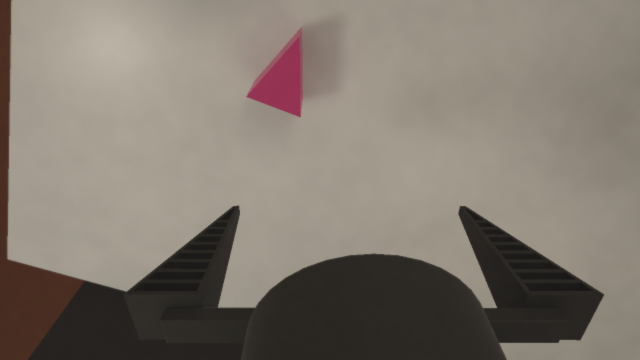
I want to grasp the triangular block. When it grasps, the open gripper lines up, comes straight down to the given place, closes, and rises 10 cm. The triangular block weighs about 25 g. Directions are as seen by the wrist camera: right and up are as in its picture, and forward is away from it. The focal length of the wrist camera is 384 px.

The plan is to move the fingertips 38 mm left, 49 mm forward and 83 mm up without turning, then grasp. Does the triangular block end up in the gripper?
Yes.
